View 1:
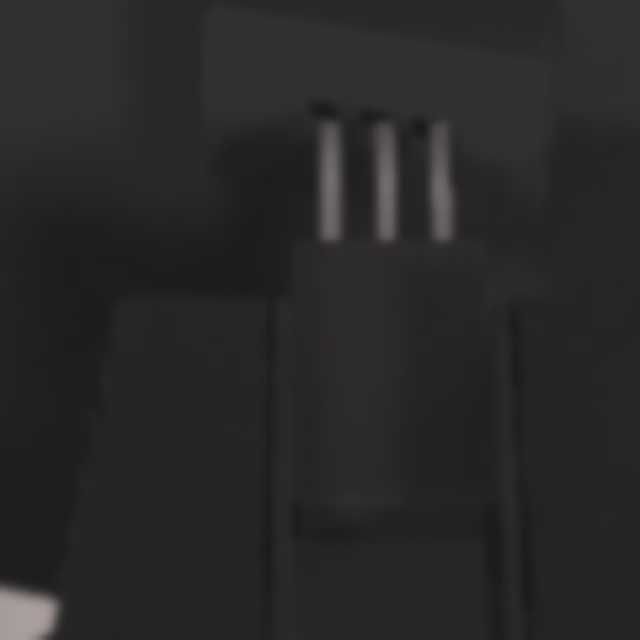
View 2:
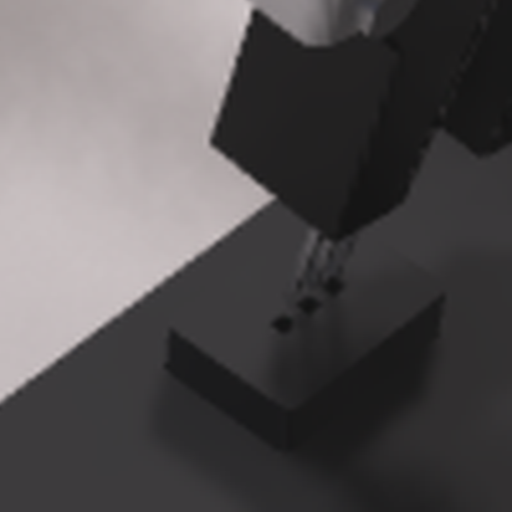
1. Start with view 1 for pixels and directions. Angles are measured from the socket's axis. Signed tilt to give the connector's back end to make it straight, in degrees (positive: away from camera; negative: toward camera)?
-5°

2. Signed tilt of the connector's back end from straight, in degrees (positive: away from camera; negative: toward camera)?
+5°

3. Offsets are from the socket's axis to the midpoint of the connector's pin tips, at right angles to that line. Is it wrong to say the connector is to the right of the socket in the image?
No

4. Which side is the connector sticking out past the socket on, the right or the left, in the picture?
right

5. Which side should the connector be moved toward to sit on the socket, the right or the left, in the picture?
left

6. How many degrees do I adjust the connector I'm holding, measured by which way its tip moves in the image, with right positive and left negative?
14°

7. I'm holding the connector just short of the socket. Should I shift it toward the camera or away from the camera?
I should shift it away from the camera.

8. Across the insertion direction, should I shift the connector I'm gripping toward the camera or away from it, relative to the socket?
I should shift it away from the camera.
